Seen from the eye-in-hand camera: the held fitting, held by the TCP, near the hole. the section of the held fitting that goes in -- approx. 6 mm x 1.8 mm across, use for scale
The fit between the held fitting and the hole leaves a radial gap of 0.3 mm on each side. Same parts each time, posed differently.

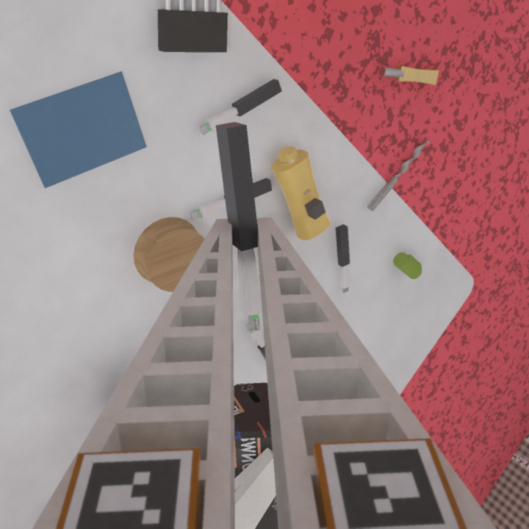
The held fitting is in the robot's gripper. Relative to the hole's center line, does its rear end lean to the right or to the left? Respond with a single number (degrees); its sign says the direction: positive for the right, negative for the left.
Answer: -4

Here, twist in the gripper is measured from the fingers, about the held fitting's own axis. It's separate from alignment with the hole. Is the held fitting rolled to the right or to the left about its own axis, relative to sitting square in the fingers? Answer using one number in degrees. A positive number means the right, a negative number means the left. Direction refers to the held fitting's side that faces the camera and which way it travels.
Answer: +23

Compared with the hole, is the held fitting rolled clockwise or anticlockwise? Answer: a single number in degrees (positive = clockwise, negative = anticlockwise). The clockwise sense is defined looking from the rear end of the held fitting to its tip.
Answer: -1

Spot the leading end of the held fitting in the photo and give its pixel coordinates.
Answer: (254, 326)

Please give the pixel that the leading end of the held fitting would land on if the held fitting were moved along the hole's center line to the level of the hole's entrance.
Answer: (258, 402)

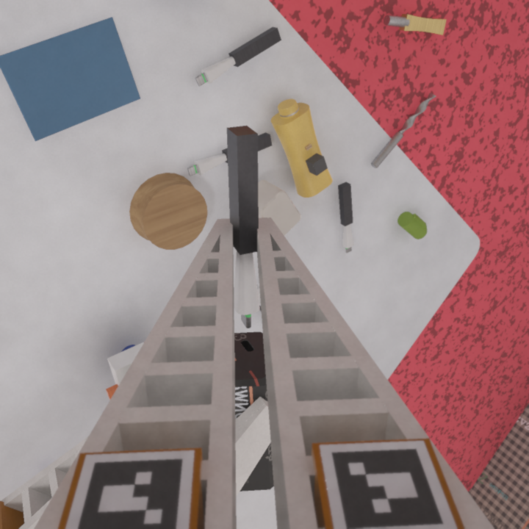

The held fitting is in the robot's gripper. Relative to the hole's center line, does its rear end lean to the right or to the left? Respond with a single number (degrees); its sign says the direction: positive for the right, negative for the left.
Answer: +2

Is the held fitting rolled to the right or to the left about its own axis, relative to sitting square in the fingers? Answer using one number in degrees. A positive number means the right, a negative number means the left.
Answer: +19

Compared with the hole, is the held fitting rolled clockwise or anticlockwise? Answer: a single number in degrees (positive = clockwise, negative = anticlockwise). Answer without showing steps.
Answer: +3

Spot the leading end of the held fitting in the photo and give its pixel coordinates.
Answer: (246, 323)

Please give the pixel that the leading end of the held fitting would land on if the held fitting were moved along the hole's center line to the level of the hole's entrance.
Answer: (247, 345)

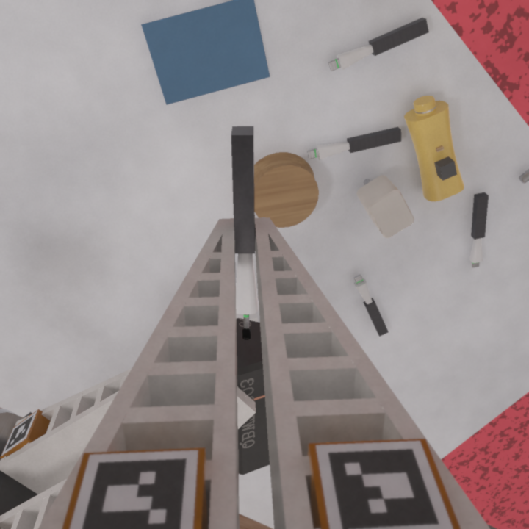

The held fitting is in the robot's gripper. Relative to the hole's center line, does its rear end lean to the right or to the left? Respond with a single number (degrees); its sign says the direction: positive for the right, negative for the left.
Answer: 0

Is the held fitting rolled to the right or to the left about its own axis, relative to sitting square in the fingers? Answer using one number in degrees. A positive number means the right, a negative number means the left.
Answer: -3

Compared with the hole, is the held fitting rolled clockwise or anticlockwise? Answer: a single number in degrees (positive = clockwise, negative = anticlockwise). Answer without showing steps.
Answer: +3

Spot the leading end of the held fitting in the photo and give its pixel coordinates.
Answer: (246, 323)

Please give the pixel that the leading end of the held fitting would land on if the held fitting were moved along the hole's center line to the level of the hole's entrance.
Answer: (247, 343)

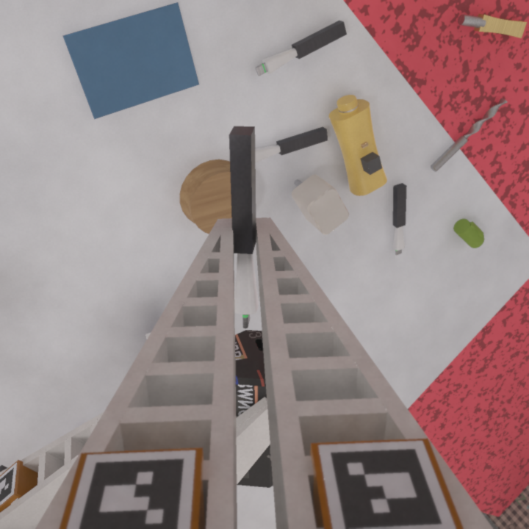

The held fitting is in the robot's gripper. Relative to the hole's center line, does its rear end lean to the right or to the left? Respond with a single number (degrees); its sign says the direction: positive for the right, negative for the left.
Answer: 0

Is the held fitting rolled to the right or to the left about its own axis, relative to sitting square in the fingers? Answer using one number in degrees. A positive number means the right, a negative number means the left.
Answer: -9

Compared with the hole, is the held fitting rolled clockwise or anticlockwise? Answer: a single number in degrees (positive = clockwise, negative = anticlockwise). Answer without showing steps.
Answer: +23

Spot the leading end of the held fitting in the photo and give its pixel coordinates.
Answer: (246, 323)

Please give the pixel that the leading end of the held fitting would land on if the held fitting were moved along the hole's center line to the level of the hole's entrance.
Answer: (246, 346)

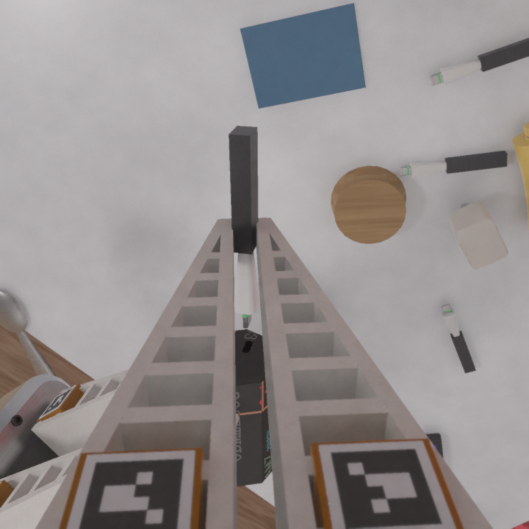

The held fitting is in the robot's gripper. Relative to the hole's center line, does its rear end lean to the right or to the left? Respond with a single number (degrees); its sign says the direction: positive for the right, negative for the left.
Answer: 0

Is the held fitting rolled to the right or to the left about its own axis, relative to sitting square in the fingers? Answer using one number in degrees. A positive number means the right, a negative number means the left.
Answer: -16

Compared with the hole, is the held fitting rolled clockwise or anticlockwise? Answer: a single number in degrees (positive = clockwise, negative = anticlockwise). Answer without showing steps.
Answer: 0

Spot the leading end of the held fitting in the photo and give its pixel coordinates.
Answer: (247, 323)

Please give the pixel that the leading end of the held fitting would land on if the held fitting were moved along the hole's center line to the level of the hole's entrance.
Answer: (247, 346)

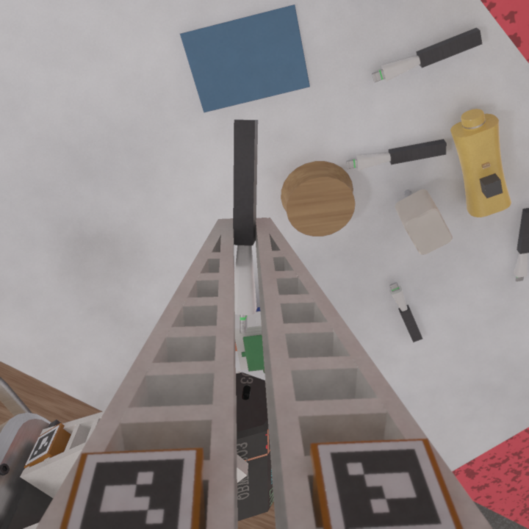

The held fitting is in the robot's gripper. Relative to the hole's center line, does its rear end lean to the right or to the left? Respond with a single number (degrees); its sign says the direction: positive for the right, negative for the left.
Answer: +3

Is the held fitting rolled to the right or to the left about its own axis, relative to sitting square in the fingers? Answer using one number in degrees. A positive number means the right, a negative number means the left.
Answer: -8

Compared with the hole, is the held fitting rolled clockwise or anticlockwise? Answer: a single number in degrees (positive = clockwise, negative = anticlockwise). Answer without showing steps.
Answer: +1

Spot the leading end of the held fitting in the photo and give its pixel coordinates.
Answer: (243, 330)

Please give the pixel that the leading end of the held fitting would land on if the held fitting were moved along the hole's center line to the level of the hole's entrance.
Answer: (246, 399)

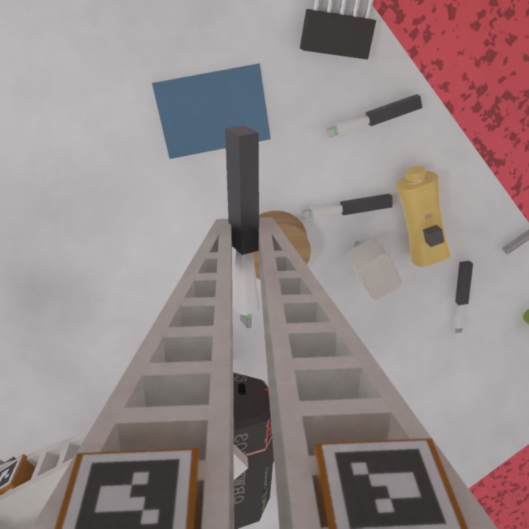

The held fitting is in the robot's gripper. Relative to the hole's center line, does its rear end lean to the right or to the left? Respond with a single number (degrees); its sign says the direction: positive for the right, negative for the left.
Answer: -4

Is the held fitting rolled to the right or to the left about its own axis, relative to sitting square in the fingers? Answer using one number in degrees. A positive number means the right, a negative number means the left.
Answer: +27

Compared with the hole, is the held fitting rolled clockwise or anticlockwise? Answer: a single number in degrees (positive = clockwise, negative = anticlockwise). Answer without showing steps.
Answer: -27

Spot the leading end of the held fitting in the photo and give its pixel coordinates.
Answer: (245, 323)

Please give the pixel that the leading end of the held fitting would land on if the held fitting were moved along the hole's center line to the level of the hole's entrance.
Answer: (241, 392)

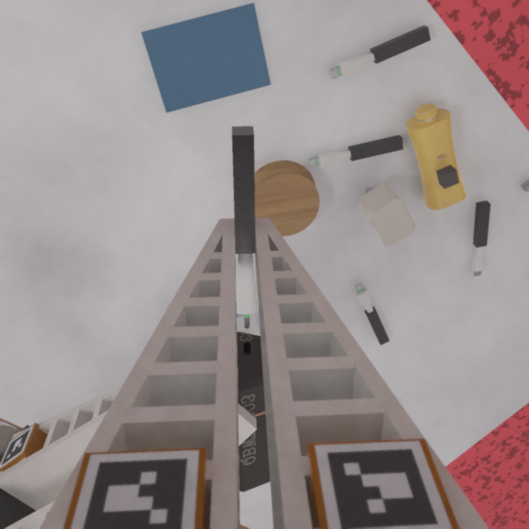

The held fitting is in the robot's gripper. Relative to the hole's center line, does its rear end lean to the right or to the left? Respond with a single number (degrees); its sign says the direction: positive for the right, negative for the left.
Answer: 0

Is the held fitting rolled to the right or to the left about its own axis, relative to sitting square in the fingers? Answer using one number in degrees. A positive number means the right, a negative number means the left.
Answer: 0

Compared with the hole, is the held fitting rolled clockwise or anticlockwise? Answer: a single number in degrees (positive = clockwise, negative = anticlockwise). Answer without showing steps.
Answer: 0

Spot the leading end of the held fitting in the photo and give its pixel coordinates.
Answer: (246, 323)

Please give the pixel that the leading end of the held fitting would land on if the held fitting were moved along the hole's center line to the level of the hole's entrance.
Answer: (247, 347)
